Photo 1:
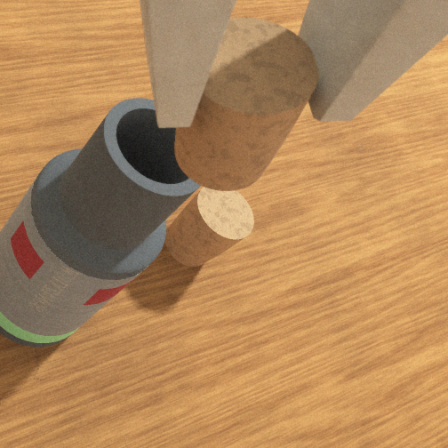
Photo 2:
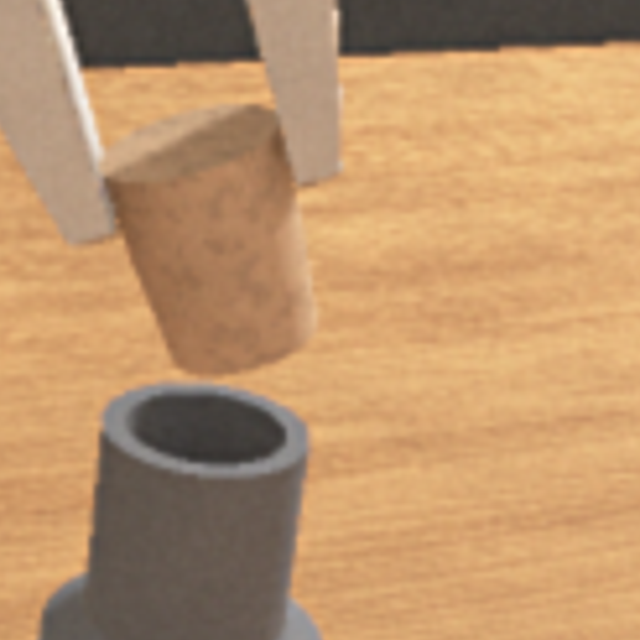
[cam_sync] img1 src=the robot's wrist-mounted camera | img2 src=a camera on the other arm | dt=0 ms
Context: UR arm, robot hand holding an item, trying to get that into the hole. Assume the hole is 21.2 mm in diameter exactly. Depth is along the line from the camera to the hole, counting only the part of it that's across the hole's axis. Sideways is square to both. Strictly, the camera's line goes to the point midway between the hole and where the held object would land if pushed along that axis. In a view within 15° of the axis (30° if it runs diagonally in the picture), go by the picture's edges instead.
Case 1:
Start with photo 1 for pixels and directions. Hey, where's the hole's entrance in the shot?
(157, 145)
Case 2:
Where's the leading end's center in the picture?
(220, 152)
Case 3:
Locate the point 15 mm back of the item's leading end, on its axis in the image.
(236, 106)
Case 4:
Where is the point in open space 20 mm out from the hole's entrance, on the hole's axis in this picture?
(202, 93)
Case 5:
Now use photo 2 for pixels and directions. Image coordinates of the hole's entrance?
(206, 427)
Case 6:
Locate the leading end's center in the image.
(244, 339)
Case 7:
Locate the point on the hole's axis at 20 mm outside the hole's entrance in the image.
(223, 287)
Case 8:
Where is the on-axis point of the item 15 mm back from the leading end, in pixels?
(213, 229)
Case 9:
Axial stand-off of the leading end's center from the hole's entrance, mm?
19 mm
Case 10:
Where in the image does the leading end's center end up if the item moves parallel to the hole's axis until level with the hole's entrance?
(227, 480)
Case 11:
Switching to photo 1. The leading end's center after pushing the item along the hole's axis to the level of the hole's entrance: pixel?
(172, 199)
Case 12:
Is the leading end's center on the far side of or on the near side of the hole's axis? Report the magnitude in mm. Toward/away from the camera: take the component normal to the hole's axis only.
10 mm to the near side
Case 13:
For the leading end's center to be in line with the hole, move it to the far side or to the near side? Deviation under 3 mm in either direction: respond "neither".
far side
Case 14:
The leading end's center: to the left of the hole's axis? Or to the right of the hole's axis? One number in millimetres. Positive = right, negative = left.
11
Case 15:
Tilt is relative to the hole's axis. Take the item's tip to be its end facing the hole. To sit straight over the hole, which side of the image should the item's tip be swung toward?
Left
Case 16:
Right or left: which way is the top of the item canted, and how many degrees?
Left, 16.0 degrees
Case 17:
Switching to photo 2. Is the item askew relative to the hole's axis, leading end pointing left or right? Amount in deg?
20.8 degrees right
